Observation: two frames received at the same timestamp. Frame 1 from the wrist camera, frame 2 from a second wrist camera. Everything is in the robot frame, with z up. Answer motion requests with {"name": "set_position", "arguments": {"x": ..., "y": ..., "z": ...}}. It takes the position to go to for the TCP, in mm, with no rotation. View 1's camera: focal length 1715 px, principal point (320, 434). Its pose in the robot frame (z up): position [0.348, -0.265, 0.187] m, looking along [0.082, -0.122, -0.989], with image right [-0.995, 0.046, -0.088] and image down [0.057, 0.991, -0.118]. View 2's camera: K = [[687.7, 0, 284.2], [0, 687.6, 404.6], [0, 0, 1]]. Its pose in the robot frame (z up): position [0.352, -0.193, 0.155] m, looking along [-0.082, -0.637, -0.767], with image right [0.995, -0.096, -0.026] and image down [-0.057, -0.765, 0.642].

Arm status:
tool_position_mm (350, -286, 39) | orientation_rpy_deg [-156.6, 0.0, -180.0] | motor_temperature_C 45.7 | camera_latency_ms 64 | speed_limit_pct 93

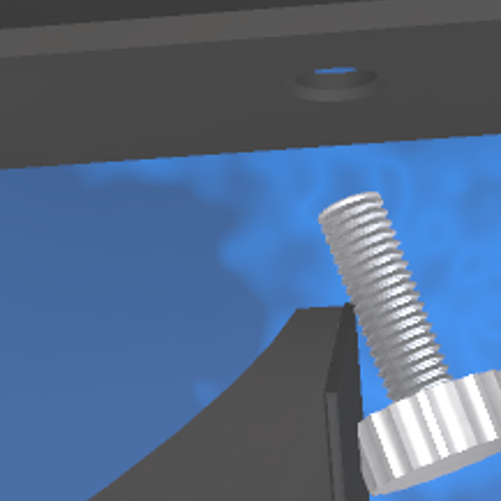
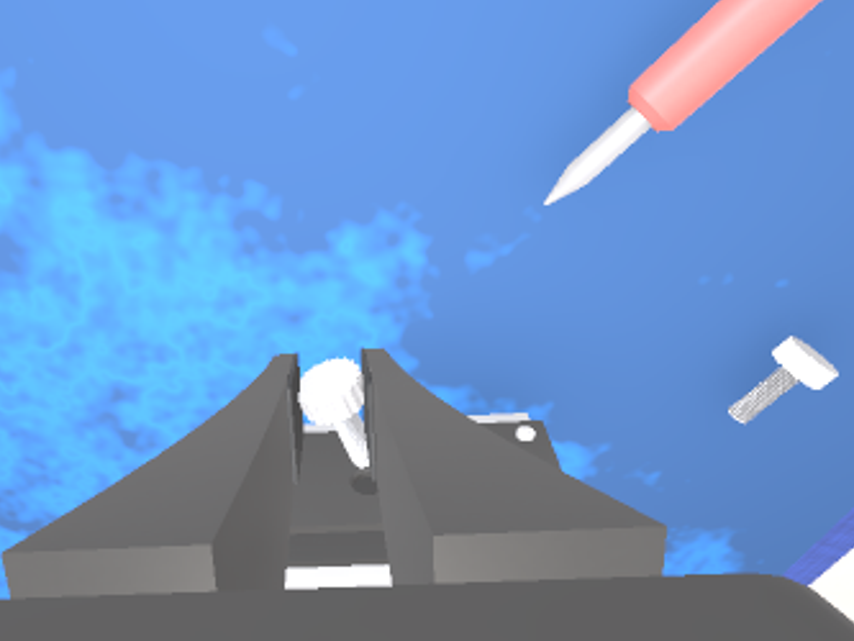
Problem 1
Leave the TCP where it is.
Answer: {"name": "set_position", "arguments": {"x": 350, "y": -286, "z": 39}}
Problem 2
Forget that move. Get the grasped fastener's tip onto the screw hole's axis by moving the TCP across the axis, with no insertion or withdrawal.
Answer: {"name": "set_position", "arguments": {"x": 351, "y": -286, "z": 34}}
